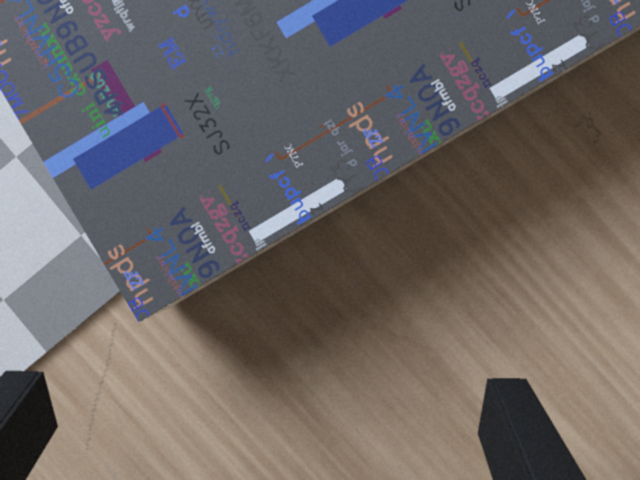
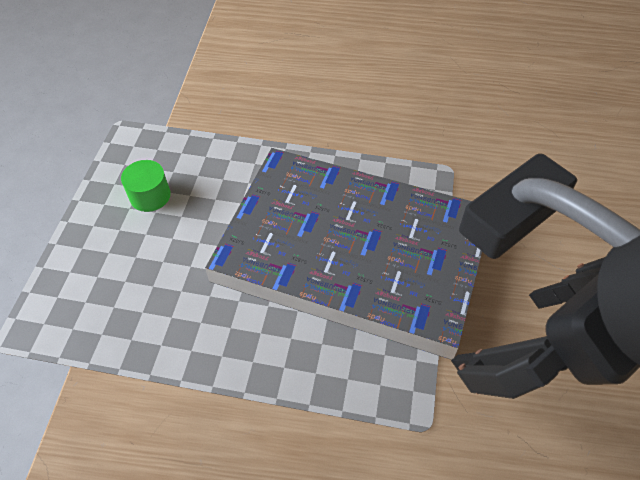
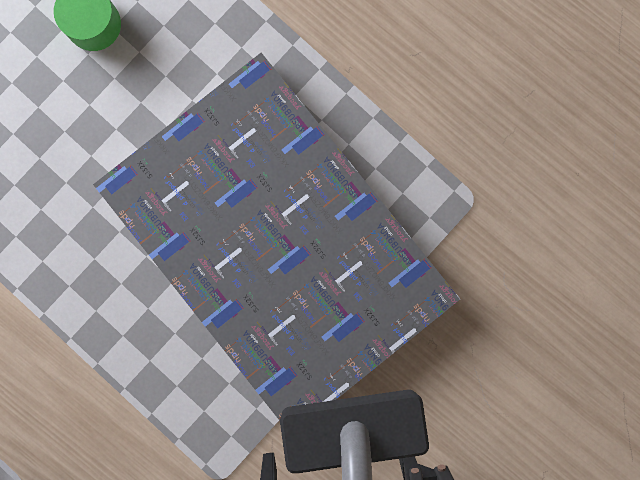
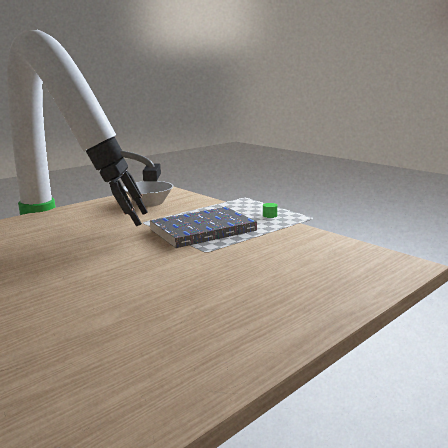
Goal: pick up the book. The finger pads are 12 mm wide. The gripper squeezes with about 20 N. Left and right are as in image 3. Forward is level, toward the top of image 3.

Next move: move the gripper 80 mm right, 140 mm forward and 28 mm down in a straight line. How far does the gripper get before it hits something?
About 54 mm
